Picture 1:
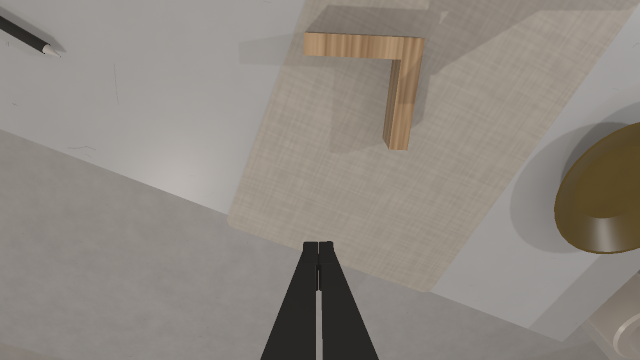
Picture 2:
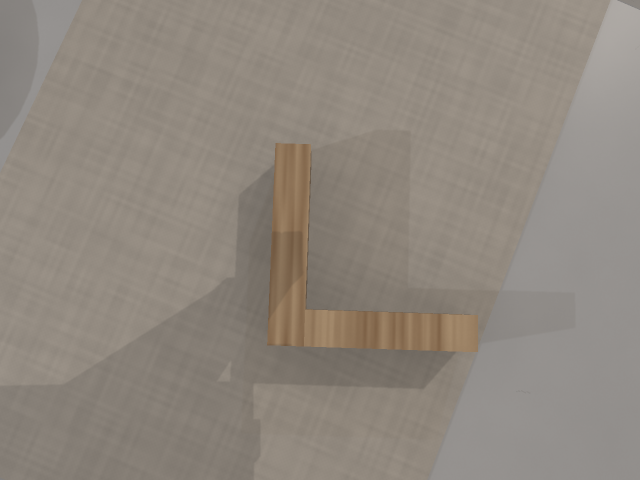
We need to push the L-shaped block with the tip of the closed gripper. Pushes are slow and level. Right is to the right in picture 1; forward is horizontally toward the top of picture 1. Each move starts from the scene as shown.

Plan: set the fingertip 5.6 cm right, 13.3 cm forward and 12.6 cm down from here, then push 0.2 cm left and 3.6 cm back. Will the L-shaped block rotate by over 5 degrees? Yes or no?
No

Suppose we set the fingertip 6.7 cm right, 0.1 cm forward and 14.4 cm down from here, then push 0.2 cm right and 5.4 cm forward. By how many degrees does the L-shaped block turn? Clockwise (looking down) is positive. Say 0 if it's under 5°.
-11

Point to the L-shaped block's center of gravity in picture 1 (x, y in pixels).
(379, 72)

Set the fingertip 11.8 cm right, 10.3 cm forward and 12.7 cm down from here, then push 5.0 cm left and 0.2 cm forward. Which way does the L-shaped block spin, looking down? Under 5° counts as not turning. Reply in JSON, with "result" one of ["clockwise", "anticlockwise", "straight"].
{"result": "anticlockwise"}

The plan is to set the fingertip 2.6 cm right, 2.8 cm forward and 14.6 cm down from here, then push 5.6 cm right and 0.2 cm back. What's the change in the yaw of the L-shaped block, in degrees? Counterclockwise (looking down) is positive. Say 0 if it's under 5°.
24

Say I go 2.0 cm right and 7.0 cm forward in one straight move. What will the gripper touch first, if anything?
Nothing

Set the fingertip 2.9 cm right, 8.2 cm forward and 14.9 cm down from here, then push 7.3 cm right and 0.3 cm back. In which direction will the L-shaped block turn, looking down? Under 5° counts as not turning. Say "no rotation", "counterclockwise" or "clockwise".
no rotation

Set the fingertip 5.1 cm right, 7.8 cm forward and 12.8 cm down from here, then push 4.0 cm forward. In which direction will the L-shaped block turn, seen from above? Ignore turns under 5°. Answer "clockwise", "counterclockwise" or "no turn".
no turn

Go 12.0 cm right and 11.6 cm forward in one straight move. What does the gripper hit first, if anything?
Nothing

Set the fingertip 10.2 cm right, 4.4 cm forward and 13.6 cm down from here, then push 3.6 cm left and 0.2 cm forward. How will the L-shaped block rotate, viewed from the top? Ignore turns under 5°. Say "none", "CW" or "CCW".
CW

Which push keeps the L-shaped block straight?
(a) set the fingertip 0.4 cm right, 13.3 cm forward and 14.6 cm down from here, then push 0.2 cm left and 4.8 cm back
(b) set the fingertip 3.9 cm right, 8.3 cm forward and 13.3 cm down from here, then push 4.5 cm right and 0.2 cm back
(b)

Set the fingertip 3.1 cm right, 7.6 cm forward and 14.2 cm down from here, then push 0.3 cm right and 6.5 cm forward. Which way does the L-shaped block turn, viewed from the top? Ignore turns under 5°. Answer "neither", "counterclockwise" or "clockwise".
clockwise

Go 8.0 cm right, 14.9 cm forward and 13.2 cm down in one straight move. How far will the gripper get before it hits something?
All the way

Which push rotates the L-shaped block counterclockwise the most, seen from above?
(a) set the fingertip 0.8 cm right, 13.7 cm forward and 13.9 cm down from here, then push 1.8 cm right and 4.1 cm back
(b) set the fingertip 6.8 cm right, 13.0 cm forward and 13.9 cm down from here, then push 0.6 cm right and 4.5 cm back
(a)

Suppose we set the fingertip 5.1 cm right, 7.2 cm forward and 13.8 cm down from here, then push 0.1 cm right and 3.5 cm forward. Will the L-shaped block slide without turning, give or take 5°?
Yes

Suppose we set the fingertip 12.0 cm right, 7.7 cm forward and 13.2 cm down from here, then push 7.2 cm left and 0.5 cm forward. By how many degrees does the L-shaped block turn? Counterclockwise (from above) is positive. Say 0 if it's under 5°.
0
